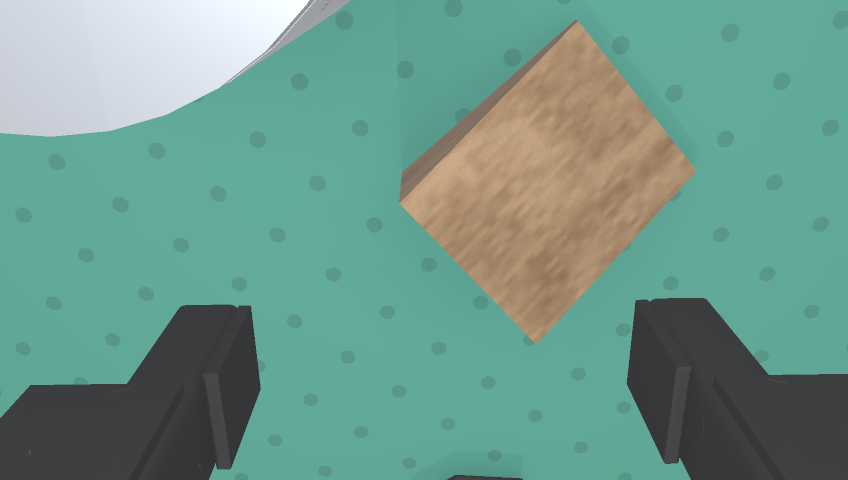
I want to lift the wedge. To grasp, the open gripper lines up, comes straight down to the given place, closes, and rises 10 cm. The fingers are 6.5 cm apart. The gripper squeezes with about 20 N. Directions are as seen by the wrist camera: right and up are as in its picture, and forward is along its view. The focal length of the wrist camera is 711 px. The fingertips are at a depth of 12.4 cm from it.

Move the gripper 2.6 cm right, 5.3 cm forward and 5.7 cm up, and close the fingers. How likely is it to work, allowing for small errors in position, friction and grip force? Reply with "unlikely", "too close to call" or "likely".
unlikely
